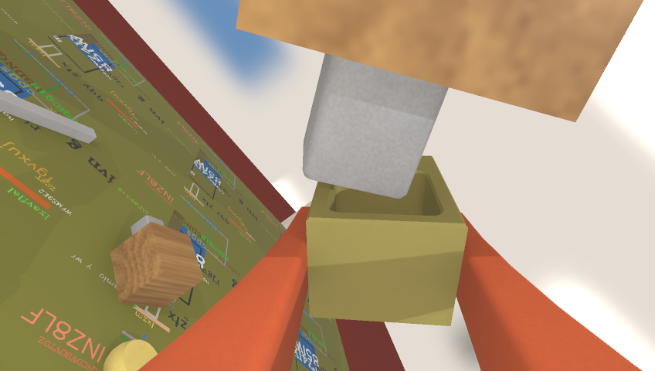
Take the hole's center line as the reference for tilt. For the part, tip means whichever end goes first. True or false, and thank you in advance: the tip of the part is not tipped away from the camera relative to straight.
True
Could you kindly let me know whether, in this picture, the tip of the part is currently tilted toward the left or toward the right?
The tip is tilted toward the left.
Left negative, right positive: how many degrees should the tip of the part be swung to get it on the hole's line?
15.2°
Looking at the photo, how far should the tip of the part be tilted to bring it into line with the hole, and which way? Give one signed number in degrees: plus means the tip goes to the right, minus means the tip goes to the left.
15.2°
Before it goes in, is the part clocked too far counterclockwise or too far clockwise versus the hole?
counterclockwise
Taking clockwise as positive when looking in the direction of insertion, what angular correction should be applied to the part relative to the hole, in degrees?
8.4°
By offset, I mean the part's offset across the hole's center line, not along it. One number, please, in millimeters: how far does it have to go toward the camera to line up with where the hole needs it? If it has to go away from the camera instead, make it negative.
-1.2 mm
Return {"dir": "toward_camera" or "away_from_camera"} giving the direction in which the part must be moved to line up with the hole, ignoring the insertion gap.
{"dir": "away_from_camera"}
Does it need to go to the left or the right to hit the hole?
right
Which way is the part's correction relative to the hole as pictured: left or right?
Right
